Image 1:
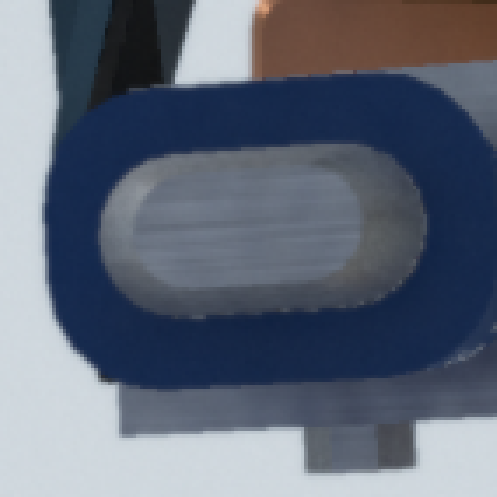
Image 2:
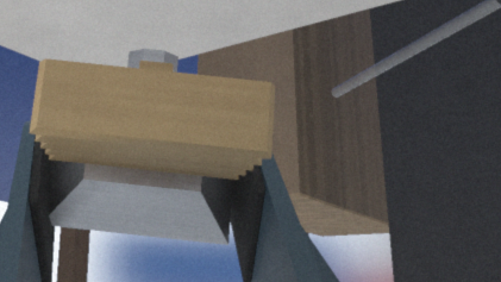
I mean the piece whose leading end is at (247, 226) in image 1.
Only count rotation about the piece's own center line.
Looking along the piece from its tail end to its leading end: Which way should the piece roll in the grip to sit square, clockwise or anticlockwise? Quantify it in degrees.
Anticlockwise, 8°

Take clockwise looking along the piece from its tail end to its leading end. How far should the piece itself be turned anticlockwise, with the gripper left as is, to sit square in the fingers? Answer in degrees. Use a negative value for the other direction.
+8

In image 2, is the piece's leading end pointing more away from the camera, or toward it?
Away
